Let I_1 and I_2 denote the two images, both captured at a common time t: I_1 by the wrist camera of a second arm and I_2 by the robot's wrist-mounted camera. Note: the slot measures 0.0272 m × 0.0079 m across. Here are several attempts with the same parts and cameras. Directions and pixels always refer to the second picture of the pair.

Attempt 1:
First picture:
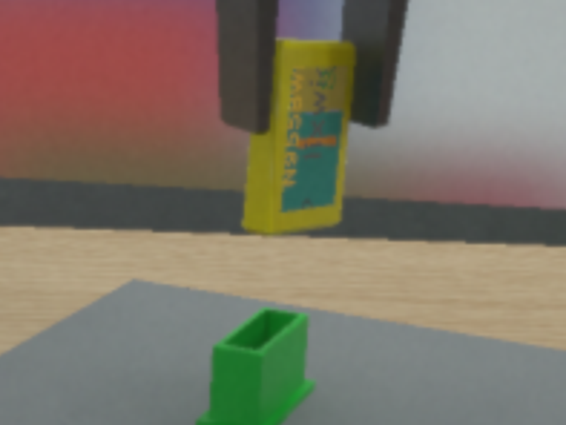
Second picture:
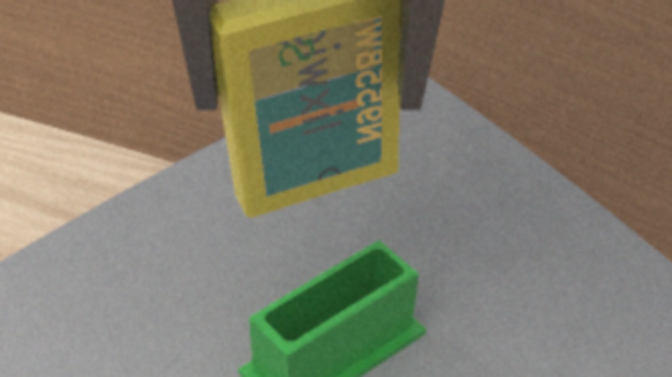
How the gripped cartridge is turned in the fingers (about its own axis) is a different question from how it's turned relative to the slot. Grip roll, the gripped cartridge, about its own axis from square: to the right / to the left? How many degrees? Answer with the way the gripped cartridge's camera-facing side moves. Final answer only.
21.5° right
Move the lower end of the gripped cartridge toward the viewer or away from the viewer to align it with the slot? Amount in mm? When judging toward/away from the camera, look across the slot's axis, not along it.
3.8 mm toward
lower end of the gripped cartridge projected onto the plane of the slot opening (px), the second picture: (316, 276)

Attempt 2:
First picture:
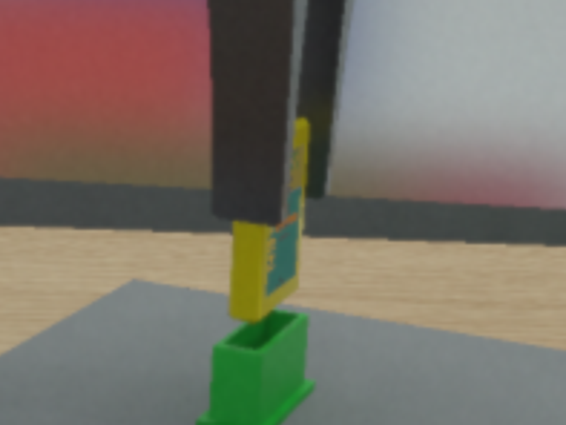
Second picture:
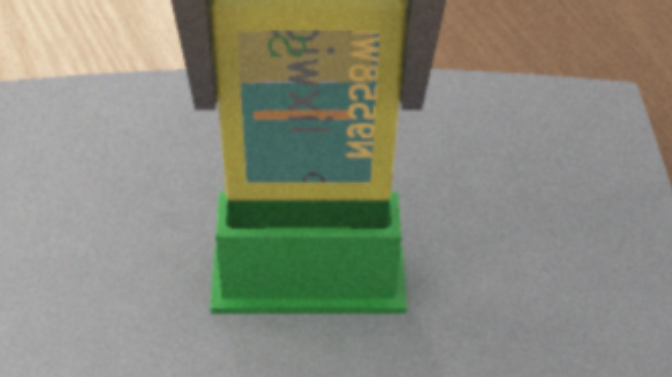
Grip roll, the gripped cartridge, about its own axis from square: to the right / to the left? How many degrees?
0.0°
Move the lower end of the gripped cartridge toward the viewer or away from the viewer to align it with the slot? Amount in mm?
0.0 mm
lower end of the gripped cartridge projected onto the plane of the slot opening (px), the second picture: (308, 211)
